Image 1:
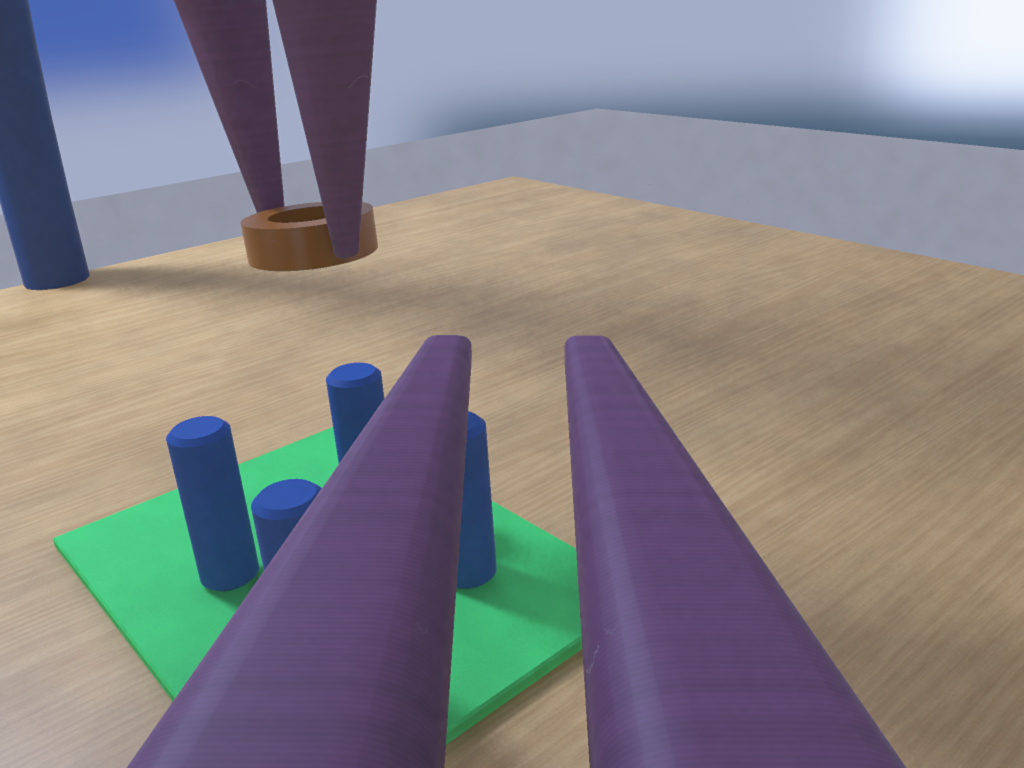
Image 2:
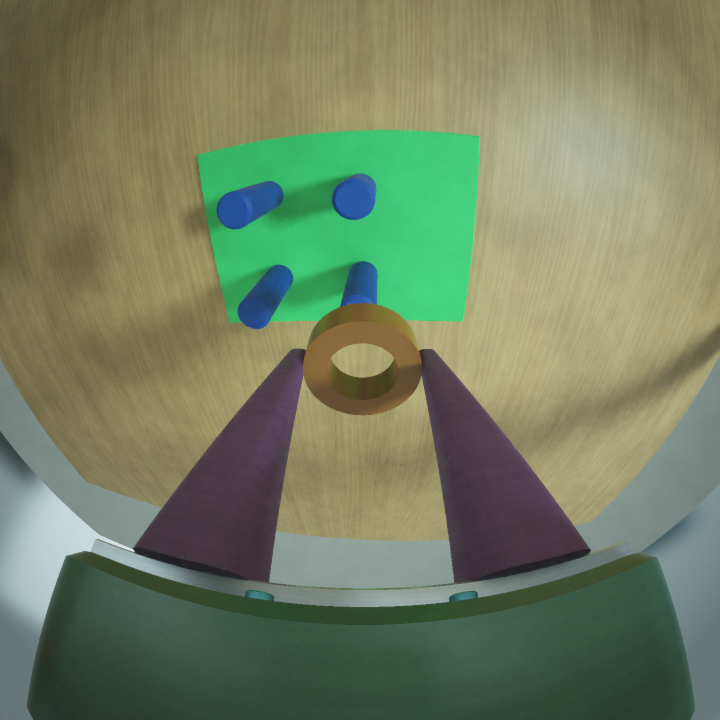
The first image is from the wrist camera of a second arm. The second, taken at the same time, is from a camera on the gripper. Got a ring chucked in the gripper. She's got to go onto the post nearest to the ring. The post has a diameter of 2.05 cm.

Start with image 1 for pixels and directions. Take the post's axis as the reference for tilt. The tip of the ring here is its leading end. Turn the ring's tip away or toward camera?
away
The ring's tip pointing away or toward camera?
toward
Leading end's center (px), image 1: [314, 254]
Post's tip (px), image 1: [352, 371]
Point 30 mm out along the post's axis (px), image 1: [342, 294]
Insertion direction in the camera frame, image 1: [0.05, 0.91, 0.41]
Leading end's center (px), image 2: [362, 351]
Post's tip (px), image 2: [357, 313]
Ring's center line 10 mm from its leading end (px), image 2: [362, 366]
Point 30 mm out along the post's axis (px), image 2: [353, 343]
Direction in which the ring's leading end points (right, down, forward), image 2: [0.01, -0.60, 0.80]
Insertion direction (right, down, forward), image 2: [0.05, -0.60, 0.80]
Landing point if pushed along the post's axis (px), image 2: [366, 303]
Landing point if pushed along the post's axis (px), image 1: [331, 372]
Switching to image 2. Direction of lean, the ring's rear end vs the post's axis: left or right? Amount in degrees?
Right, 3 deg
